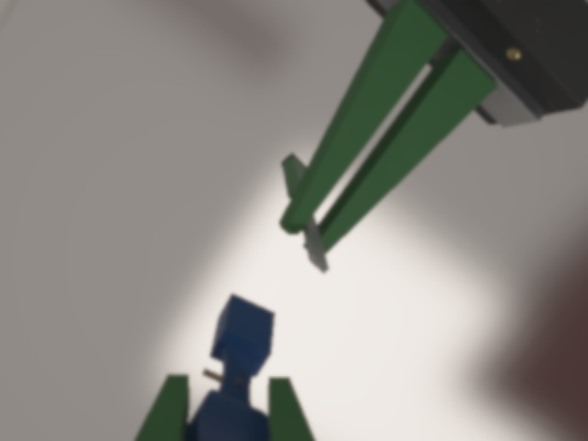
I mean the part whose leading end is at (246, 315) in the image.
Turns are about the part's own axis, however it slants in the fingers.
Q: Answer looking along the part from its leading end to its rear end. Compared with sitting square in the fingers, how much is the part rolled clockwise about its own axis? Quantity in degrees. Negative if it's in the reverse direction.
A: -25
